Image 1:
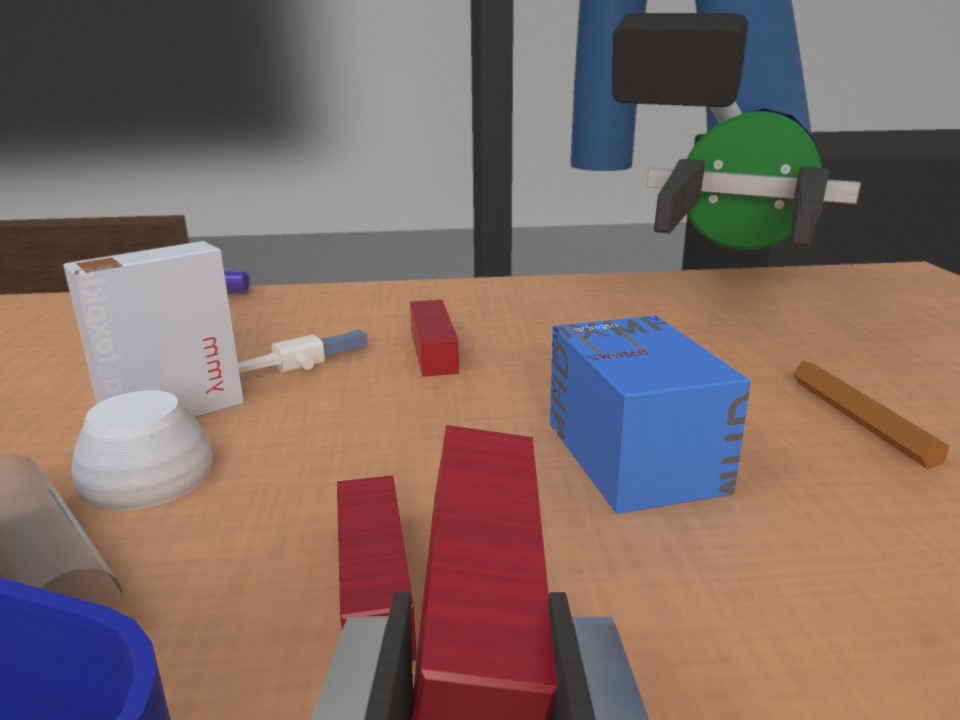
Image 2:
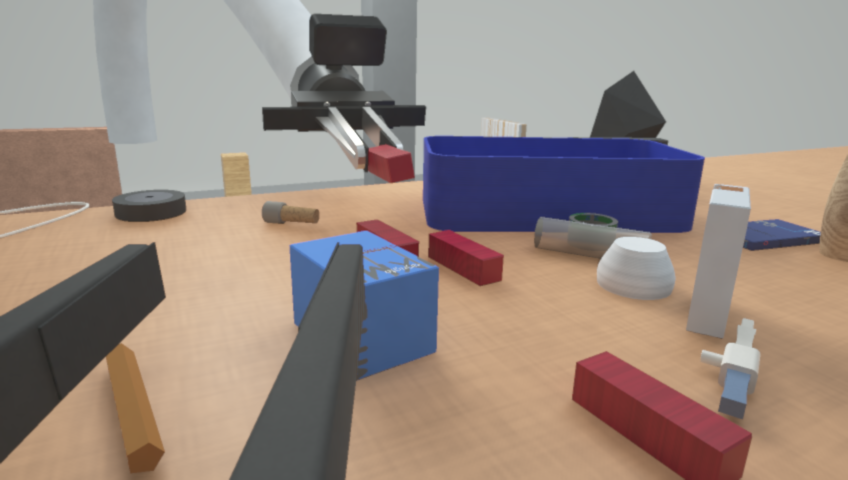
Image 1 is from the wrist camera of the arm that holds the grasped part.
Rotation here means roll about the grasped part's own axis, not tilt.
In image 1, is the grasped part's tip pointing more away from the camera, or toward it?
away
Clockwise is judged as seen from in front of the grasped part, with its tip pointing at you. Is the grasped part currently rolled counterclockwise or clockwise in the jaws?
counterclockwise
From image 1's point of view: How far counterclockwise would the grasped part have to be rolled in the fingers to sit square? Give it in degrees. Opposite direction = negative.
9
